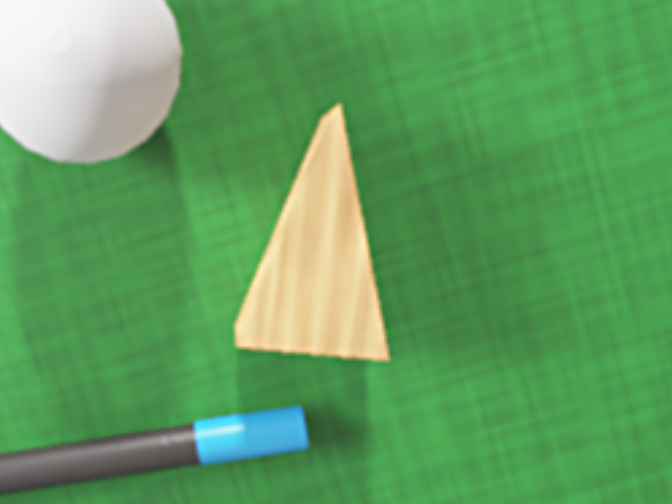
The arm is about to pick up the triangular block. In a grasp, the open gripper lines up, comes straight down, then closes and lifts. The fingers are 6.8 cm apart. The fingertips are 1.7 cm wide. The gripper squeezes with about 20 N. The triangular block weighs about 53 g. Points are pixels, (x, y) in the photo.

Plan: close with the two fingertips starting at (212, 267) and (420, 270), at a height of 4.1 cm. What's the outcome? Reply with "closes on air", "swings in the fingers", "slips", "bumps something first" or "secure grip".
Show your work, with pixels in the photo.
Way in: clear.
The fingers overlap it by 0.3 cm from their tips.
Width at the pads: 3.7 cm
Once gripped, the pads press on it about 15° from head-on.
Weight: about 53 g
Center of mass: (314, 266), 0.1 cm horizontally from the middle of where it's gripped
The pads can hold that.
Answer: secure grip
